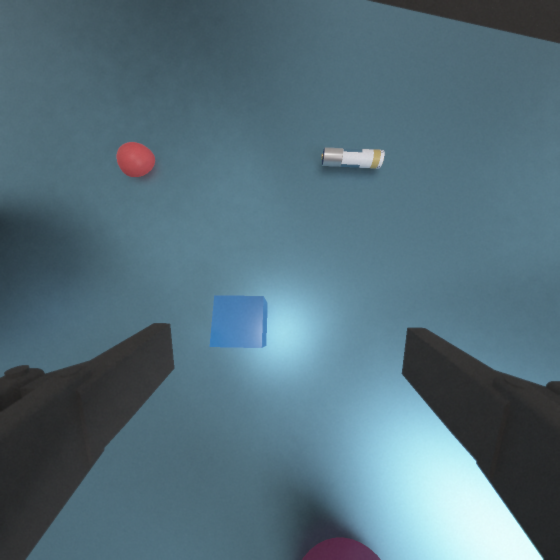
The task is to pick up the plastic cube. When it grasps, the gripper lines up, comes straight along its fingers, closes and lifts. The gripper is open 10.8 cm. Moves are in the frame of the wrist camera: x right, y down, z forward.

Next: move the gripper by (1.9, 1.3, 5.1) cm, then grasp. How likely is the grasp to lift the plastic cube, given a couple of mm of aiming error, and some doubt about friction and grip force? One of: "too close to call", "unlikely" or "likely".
unlikely

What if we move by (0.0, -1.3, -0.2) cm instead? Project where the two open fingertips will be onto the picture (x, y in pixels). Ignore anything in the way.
(170, 318) and (406, 322)

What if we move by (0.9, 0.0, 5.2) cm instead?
(220, 324) and (375, 327)

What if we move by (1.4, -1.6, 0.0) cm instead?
(202, 313) and (435, 317)

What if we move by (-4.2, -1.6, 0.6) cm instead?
(94, 311) and (310, 314)

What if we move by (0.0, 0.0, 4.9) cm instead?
(206, 325) and (364, 328)
